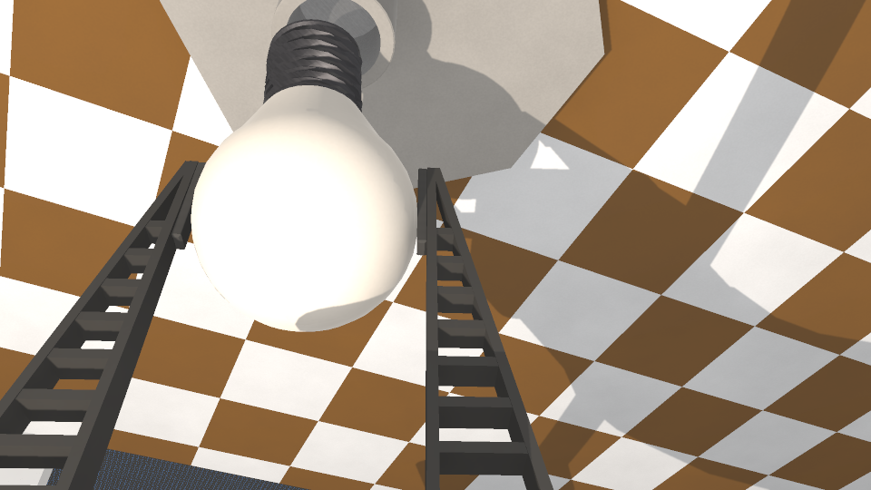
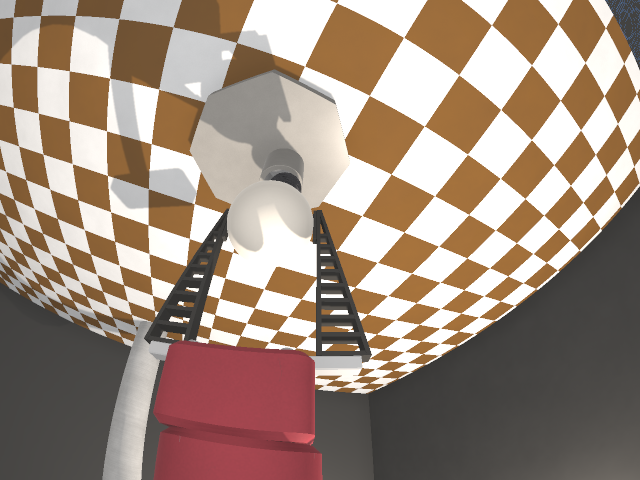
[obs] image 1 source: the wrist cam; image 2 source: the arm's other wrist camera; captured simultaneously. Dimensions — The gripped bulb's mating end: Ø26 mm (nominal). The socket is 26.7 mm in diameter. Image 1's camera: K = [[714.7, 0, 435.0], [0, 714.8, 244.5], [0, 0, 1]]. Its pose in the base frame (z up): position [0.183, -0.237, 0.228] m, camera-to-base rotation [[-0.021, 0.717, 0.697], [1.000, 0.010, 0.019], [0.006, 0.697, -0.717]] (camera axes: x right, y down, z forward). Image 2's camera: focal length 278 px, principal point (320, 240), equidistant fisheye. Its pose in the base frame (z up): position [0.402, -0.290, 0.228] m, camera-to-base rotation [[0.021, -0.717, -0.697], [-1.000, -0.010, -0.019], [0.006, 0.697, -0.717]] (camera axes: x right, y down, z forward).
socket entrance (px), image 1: (333, 40)
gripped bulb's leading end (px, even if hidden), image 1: (315, 54)
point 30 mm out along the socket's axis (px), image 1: (321, 99)
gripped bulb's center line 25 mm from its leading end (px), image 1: (312, 120)
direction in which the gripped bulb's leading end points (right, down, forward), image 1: [-0.06, -0.82, 0.56]
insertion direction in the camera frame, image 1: [-0.01, -0.70, 0.72]
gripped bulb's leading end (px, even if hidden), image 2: (285, 187)
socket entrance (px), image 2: (280, 184)
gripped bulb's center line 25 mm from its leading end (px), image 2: (279, 200)
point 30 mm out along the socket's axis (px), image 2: (276, 207)
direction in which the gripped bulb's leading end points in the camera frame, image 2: [0.05, -0.54, 0.84]
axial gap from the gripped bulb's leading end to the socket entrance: 6.2 mm
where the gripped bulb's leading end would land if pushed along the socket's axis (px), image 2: (286, 183)
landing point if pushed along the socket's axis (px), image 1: (317, 43)
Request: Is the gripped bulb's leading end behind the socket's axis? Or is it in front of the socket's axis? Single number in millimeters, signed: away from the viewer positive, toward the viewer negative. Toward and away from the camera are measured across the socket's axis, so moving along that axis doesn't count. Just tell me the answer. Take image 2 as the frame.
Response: -1.9
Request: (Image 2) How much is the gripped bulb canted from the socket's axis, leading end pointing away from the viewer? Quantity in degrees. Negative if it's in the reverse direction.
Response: 10
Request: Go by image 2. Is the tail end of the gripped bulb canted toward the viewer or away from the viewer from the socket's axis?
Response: toward
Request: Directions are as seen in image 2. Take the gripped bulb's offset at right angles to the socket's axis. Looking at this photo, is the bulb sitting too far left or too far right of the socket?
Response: It's sitting too far right.
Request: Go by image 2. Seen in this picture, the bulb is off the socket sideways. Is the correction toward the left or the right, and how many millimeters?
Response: Toward the left, 4.1 mm
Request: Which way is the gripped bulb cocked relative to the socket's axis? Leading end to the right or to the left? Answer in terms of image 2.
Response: right
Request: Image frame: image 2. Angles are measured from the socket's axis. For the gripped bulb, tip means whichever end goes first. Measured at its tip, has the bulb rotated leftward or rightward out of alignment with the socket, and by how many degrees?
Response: Rightward, 6°
